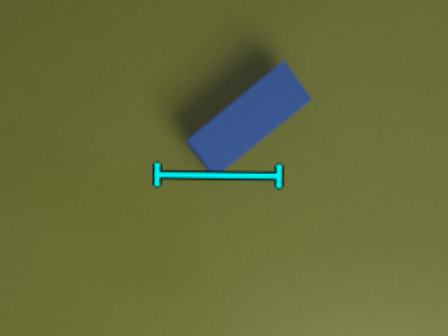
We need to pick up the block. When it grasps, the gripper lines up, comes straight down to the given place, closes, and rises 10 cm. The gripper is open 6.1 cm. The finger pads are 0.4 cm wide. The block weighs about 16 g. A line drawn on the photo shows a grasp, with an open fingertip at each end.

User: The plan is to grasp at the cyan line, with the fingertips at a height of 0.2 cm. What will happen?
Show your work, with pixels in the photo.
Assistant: Open fingertips: (157, 174) and (279, 176)
Way in: clear.
The fingers overlap it by 1.2 cm from their tips.
They only catch its edge, so the first finger pushes it aside.
Answer: A finger catches its edge, and pushes it aside.
